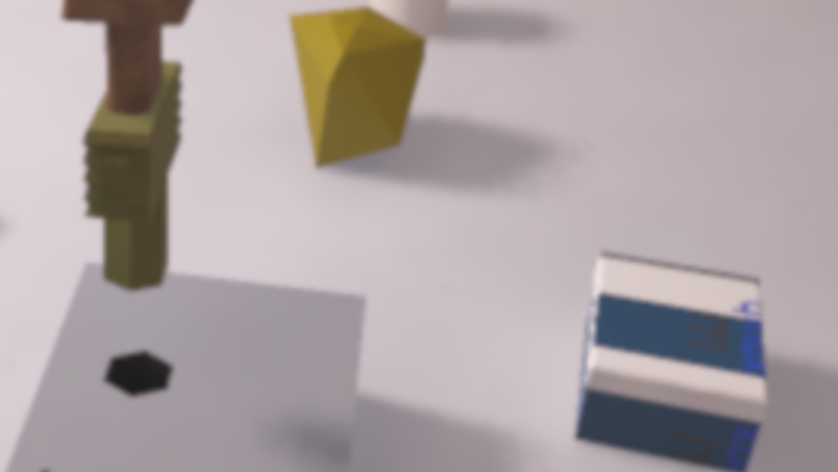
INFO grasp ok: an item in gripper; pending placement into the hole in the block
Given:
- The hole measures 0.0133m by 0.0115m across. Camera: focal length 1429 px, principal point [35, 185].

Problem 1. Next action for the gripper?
Tilt the item's tail end 5.2° towards the camera, pivoting on its tip. Shift the item 2 mm away from the camera. Then slide it straight in.

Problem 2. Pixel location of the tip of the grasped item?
[136, 275]

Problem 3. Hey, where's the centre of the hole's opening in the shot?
[138, 373]

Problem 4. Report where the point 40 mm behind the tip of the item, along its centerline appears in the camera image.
[134, 53]

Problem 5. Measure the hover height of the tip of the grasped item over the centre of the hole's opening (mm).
23 mm

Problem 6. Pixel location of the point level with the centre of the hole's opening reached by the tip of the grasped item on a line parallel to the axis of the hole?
[135, 382]
